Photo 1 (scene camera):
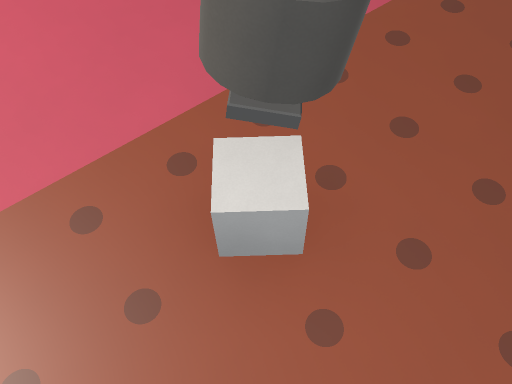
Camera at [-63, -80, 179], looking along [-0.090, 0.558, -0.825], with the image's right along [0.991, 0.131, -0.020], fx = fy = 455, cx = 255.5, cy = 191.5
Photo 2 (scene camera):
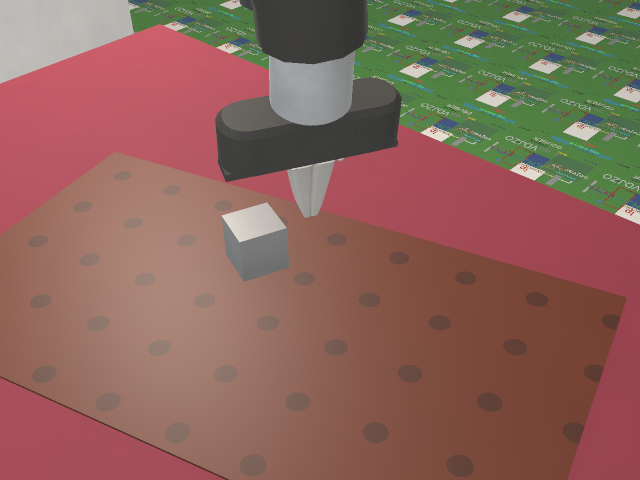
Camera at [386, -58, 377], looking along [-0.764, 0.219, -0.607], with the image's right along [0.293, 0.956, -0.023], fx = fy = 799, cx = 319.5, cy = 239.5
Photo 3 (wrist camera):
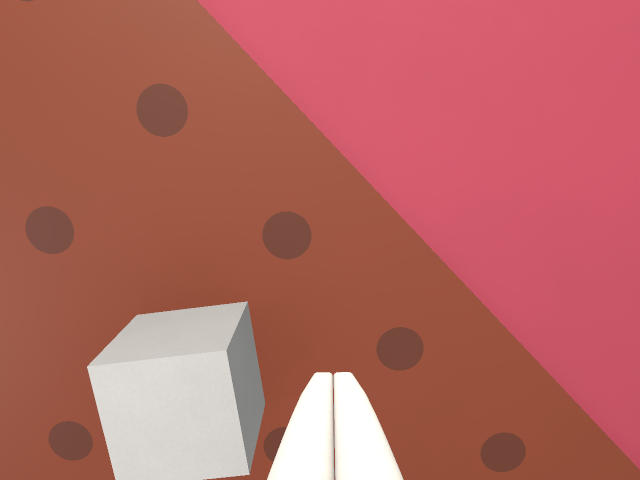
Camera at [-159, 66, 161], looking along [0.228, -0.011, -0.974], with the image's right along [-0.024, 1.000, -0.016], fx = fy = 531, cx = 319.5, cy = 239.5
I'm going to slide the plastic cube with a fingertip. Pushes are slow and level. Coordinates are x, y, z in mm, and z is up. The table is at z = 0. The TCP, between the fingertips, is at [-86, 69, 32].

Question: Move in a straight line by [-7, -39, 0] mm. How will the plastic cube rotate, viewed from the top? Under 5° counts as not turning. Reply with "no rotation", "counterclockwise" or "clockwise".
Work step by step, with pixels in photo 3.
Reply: The push goes from [333, 395] to [188, 367].
In photo 3, it goes mostly left.
The center of mass is at [188, 387]. Projected to the push's height, it's at [174, 413].
The push's line passes above the center of mass.
Pushing left, above the center of mass, turns it counterclockwise.
Answer: counterclockwise
